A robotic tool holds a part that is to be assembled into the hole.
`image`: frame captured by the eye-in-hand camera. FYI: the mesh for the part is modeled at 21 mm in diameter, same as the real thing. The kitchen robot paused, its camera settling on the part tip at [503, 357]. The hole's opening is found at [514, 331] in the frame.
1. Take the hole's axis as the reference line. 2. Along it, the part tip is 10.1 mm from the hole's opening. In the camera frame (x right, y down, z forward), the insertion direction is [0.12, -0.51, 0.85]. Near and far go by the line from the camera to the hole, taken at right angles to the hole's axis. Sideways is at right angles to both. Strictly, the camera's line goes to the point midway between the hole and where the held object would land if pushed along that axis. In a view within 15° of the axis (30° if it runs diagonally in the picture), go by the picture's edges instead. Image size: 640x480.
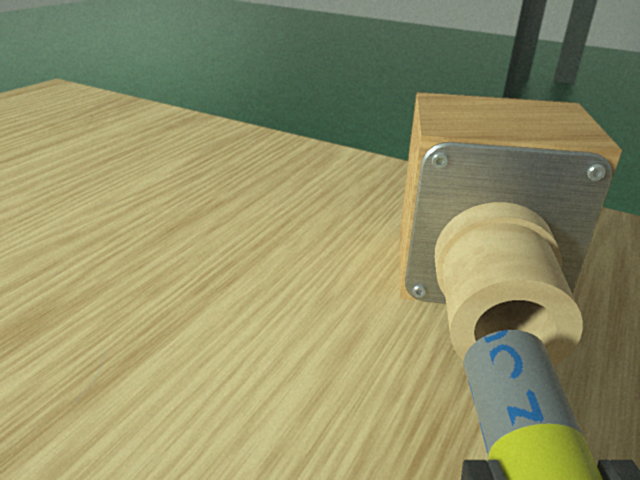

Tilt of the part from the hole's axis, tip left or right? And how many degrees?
4° left
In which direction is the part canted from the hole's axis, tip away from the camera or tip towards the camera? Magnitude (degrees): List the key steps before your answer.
Tip at [503, 357]
30 mm back along its center line: [540, 463]
If it were straight, that would be at [526, 455]
The difference has a component of 12.0 px away from the camera
At about 3.07 px/mm, that's 12.0 / 3.07 = 3.9 mm
Its tail end leans asin(3.9 / 30) = 7° that way, so its tip points towards the camera
Final answer: 7° towards
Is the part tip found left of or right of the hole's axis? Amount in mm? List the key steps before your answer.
Tip at [503, 357], hole at [514, 331]
Gap along the axis ≈ 10.1 mm
Pushed straight in, it lands at [497, 331]
Its miss has a component of 16.5 px left
Scale that way ≈ 3.77 px/mm
Offset = 16.5 / 3.77 = 4.4 mm
Final answer: 4.4 mm left
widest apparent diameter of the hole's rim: 83 px
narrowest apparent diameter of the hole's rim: 60 px
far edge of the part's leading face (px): [510, 381]
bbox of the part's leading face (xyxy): [463, 329, 544, 382]
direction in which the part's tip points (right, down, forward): [0.00, -0.60, 0.80]
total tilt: 9°
